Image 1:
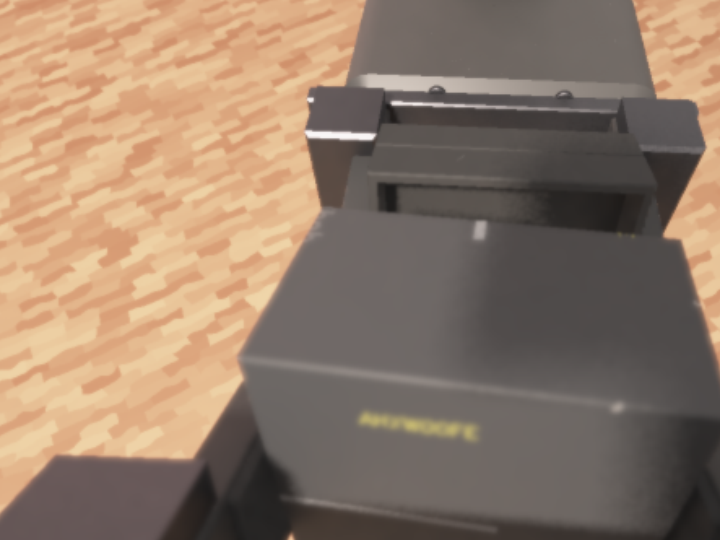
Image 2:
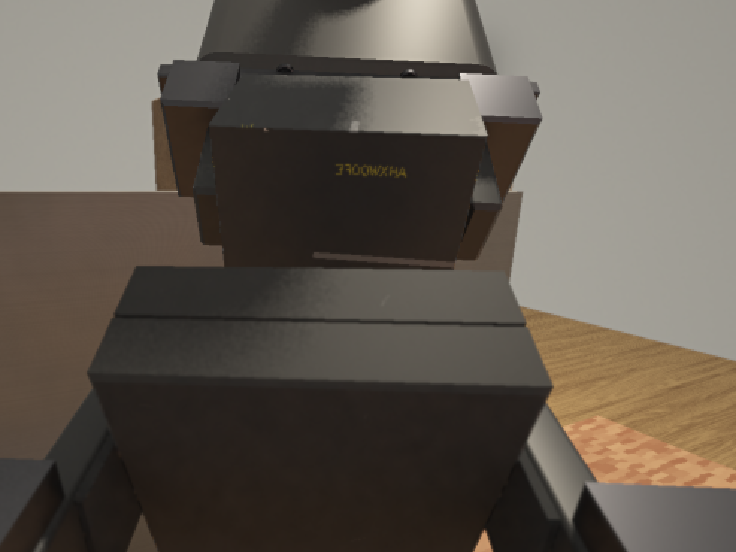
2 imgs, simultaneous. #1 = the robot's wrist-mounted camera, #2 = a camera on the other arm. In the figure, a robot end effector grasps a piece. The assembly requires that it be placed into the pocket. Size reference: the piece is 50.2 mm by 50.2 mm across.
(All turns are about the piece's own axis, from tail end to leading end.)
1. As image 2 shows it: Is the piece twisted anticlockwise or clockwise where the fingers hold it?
Anticlockwise

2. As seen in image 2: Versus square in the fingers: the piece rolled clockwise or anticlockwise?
Anticlockwise

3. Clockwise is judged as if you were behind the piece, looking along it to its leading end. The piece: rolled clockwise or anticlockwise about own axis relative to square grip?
Clockwise
